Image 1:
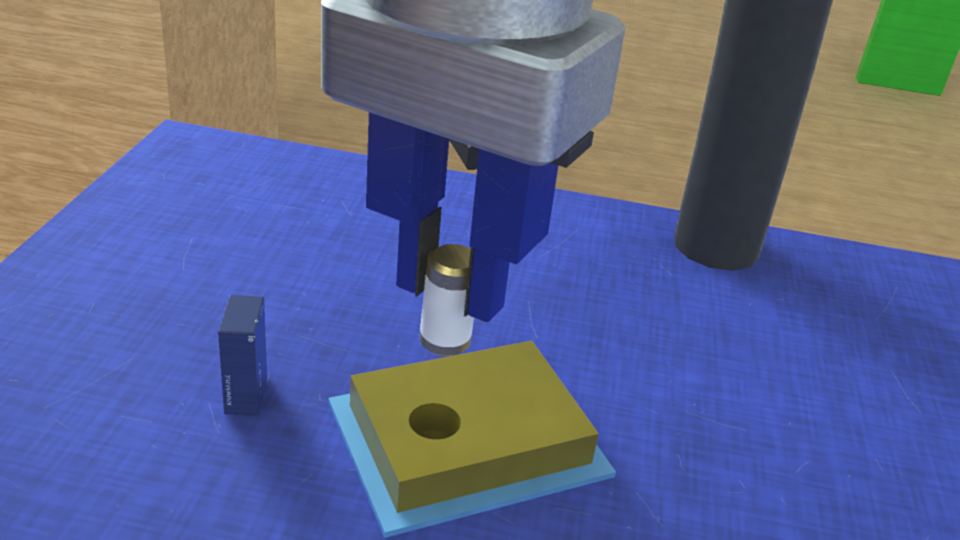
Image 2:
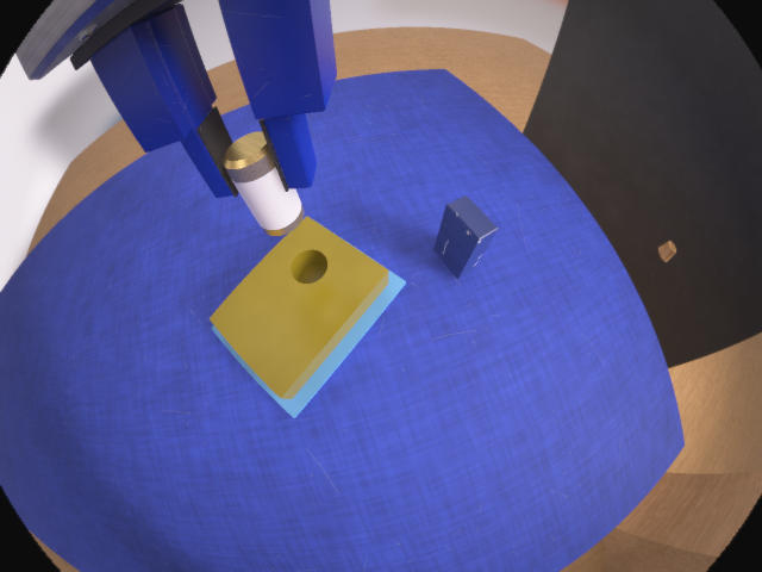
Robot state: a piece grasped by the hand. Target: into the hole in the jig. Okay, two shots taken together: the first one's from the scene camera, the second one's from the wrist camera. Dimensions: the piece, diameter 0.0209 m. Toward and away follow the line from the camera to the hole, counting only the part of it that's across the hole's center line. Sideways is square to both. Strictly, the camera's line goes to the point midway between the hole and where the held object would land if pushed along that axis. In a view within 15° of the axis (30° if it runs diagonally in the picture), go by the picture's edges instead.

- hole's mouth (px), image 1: [434, 420]
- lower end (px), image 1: [444, 342]
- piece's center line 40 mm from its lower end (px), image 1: [454, 263]
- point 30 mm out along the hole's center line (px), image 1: [439, 368]
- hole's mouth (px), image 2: [309, 266]
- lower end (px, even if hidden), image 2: [283, 220]
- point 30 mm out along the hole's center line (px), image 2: [294, 237]
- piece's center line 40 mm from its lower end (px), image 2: [249, 152]
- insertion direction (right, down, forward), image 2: [0.01, 0.42, 0.91]
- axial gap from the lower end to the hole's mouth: 44.3 mm
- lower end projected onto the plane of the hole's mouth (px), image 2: [307, 265]
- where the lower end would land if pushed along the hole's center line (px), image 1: [436, 422]

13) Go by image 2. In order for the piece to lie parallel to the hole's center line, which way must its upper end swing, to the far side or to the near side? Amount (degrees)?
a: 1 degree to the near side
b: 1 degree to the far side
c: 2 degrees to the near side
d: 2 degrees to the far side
c

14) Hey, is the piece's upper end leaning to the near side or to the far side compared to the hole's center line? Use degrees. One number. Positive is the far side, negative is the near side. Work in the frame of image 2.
2

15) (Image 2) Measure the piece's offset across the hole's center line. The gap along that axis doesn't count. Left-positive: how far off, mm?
0.9 mm

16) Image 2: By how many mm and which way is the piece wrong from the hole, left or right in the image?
0.9 mm left

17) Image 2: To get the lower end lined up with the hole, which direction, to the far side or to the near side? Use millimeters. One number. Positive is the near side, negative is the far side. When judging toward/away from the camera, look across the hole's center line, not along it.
0.9

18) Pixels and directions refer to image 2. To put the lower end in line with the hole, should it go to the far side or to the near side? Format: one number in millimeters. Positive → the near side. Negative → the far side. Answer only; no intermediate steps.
0.9
